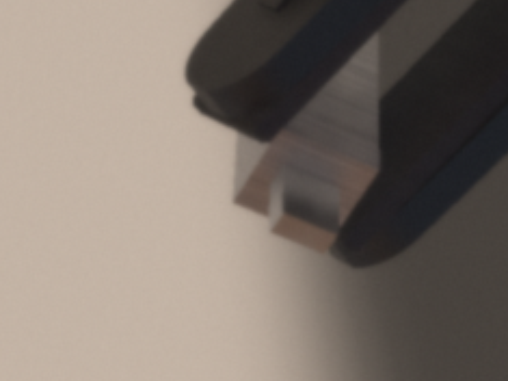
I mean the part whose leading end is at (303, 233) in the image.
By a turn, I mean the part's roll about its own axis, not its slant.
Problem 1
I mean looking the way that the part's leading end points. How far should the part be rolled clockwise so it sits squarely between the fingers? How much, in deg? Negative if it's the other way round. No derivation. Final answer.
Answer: -29
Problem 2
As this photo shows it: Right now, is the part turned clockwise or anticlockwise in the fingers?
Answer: Anticlockwise
